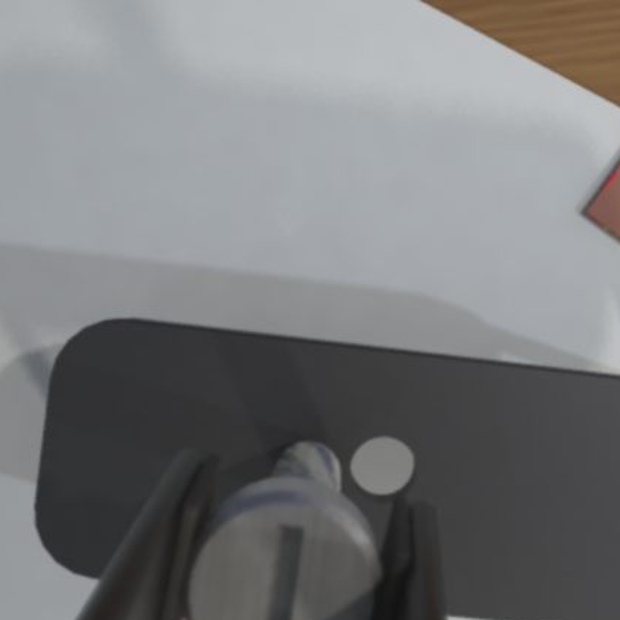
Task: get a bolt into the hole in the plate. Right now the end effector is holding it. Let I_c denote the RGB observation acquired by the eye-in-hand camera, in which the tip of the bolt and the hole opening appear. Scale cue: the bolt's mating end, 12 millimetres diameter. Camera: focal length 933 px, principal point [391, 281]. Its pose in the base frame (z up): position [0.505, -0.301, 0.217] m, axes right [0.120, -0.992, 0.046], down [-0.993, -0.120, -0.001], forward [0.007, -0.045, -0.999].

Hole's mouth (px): [383, 470]
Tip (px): [308, 472]
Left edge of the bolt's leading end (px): [276, 472]
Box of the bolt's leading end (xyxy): [276, 441, 339, 503]
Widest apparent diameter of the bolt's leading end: 63 px
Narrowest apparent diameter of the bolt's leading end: 62 px
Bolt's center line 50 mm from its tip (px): [291, 550]
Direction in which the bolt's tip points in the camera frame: [-0.05, 0.00, 1.00]
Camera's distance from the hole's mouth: 17.9 cm
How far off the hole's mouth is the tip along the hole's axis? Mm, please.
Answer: Can't tell exactly when looking along the axis: roughly 0 to 16 mm. A look from the side would settle it.
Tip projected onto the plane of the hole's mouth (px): [308, 468]
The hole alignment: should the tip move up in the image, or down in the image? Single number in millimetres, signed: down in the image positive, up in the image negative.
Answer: +0.5
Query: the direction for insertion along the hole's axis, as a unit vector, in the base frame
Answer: [0.00, 0.00, -1.00]
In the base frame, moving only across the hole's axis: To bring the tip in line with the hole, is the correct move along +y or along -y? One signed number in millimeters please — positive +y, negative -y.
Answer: -14.0
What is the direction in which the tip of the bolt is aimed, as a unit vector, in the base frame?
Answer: [0.00, 0.00, -1.00]
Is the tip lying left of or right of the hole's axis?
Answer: Left
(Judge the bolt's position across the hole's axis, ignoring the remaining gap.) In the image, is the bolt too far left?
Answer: Yes
